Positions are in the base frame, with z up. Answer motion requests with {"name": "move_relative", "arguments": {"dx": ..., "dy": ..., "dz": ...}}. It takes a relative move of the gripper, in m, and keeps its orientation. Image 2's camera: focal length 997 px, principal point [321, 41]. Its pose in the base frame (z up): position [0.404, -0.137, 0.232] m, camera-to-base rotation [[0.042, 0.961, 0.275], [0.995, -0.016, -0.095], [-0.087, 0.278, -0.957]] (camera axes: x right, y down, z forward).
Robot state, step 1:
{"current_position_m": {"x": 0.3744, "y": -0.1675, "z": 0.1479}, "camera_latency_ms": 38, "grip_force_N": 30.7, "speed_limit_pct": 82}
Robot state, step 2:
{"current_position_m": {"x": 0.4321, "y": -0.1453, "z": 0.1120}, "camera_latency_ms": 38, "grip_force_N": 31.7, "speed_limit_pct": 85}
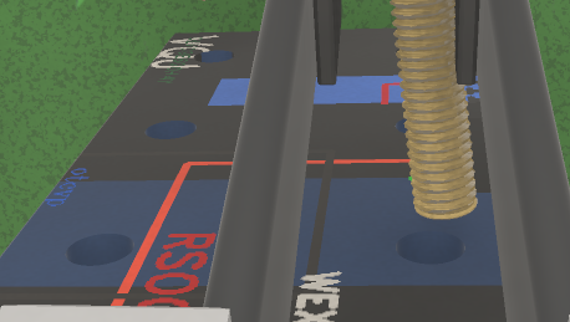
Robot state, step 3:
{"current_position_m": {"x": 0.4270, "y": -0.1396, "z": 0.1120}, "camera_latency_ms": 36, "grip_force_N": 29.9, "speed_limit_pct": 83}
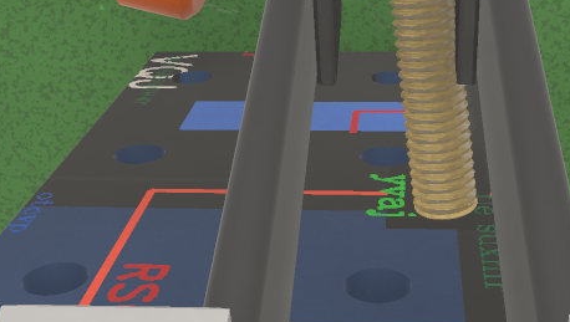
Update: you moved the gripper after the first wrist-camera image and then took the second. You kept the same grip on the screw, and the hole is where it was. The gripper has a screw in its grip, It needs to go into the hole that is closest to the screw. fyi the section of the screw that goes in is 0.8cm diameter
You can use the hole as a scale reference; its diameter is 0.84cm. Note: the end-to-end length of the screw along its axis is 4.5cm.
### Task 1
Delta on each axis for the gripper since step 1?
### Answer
{"x": 0.0526, "y": 0.0279, "z": -0.0359}
